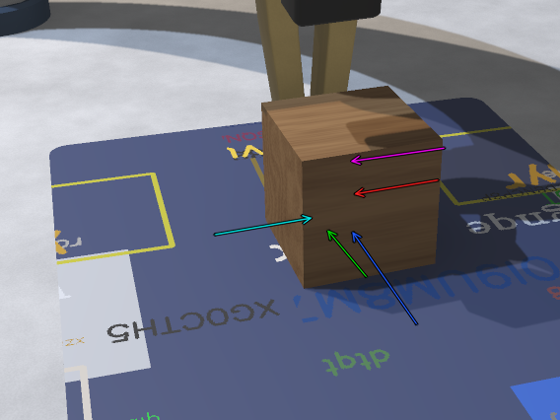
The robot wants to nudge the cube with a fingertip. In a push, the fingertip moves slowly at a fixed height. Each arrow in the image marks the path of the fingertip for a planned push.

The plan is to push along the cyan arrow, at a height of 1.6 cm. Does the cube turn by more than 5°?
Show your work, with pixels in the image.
The push goes from (215, 234) to (310, 218).
In the image, it goes mostly right.
The center of mass is at (347, 182). Projected to the push's height, it's at (347, 211).
The push's line passes through the center of mass.
Pushing right, through the center of mass, slides it with almost no turn.
Answer: No
